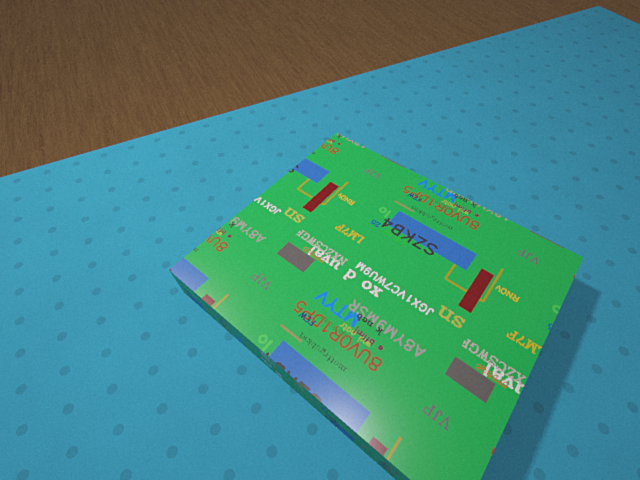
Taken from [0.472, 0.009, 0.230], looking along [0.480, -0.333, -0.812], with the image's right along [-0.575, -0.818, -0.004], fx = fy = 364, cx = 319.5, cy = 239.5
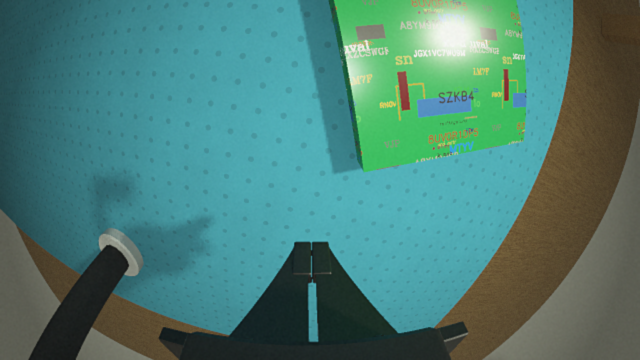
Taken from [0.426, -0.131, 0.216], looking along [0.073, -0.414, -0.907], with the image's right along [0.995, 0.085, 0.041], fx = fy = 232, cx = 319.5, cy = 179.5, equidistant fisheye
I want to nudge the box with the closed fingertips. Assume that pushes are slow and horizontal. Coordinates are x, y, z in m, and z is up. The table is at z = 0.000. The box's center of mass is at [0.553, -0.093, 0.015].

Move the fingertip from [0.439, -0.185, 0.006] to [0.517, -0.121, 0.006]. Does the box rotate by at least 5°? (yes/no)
no

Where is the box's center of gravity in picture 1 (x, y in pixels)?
[375, 275]
